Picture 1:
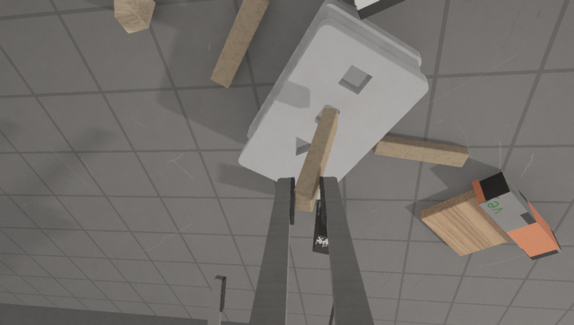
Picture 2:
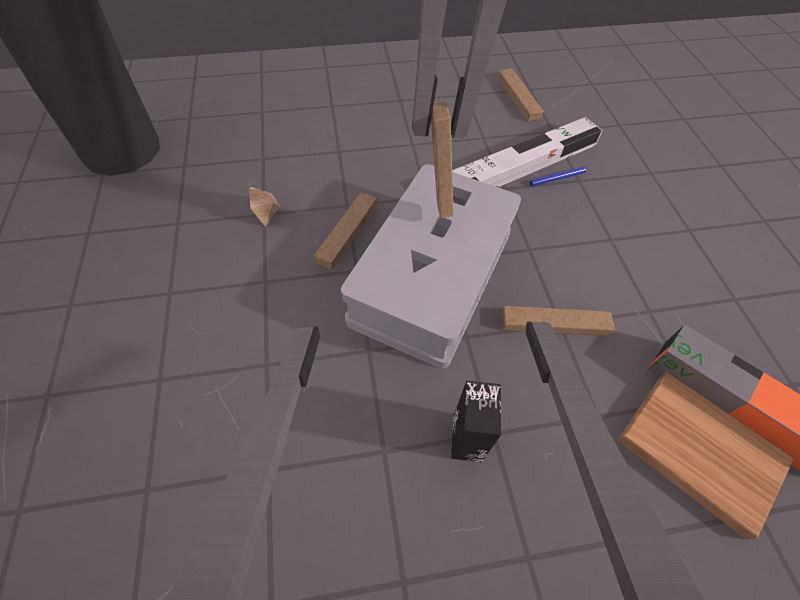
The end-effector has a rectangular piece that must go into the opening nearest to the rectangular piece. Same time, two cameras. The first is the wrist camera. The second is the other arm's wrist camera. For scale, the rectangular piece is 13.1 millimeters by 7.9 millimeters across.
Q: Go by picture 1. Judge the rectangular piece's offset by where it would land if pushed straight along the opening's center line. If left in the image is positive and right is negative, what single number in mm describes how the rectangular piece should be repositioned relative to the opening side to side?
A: +2.4 mm

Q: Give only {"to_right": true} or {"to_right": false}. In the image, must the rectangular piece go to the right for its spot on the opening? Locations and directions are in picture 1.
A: {"to_right": false}

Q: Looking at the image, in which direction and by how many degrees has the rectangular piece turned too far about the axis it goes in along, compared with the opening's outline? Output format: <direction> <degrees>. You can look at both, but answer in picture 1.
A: counterclockwise 32

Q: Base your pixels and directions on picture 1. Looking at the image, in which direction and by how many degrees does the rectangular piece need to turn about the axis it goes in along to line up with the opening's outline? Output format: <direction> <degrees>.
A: clockwise 32

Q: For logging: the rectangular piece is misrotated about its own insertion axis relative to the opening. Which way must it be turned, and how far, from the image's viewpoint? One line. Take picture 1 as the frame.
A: clockwise 32 degrees

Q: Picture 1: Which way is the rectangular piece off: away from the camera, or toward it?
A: toward

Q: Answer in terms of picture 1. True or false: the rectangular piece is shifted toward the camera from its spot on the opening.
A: True

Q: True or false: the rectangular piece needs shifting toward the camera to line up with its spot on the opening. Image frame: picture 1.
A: False

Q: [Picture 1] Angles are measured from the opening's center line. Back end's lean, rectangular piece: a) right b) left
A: b

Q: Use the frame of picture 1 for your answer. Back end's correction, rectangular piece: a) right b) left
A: a
